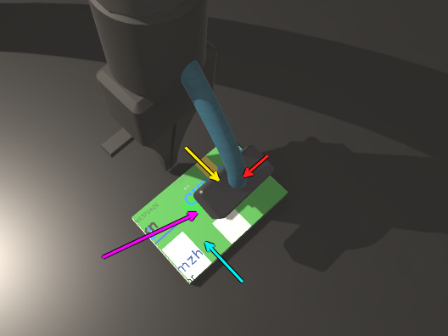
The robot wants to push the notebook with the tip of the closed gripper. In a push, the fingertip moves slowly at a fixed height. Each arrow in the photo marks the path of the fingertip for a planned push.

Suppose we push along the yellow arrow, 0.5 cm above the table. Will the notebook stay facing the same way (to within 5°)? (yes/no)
no
